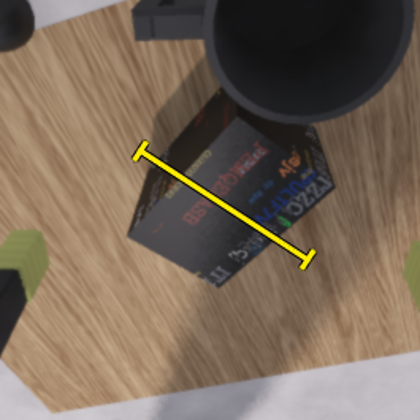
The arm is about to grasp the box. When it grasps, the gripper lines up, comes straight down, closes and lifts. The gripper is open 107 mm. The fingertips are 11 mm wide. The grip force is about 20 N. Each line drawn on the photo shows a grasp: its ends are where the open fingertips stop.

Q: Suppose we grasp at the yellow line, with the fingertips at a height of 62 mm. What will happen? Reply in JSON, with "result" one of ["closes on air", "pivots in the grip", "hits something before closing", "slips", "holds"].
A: {"result": "closes on air"}
